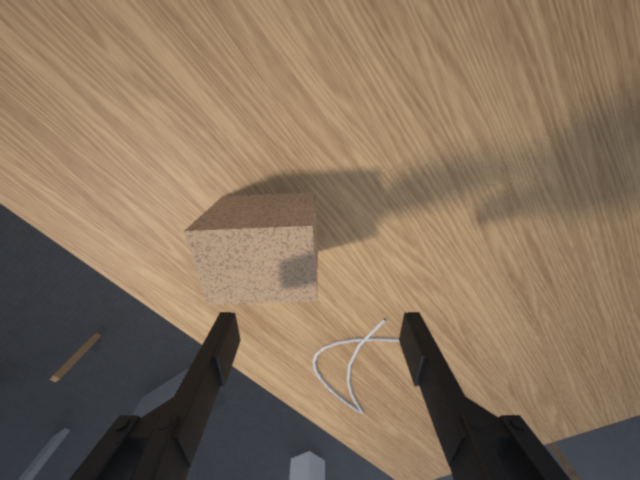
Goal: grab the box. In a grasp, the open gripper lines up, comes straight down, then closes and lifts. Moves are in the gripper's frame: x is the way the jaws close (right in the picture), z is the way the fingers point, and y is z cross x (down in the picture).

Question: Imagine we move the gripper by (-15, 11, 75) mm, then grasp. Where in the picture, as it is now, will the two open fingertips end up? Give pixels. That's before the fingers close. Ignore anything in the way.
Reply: (247, 269) and (356, 269)

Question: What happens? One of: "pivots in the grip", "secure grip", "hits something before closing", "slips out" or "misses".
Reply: hits something before closing
